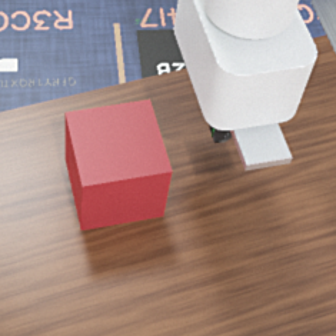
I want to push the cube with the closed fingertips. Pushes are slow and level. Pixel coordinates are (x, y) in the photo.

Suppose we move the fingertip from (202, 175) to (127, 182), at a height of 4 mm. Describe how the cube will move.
It slides along with almost no turn.
